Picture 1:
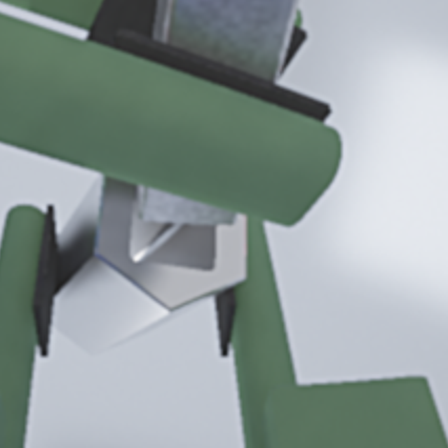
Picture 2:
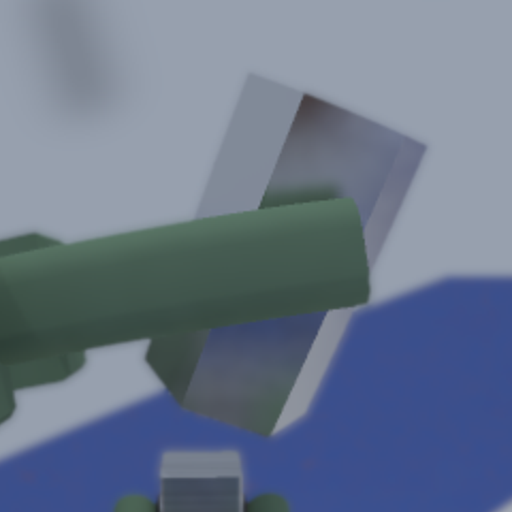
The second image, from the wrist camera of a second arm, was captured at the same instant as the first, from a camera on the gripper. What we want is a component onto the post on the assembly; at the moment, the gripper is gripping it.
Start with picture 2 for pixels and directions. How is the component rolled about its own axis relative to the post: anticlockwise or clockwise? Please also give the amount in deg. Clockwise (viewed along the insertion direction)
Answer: 0 deg
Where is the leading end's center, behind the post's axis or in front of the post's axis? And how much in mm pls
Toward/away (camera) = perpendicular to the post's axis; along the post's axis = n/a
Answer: behind, 0.4 mm
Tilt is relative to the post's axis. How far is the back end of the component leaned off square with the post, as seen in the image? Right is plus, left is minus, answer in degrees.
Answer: 20°
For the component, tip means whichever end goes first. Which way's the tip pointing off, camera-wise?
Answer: Away from the camera.
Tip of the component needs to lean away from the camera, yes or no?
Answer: No
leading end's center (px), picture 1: (175, 223)
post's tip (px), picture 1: (185, 186)
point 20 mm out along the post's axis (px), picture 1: (160, 300)
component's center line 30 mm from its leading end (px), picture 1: (104, 286)
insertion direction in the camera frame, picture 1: [0.09, -0.74, -0.67]
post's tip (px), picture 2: (201, 463)
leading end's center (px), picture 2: (224, 388)
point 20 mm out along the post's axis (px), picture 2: (198, 294)
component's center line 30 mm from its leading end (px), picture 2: (326, 143)
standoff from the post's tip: 9.0 mm
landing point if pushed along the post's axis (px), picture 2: (225, 462)
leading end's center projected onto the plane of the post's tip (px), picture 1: (187, 166)
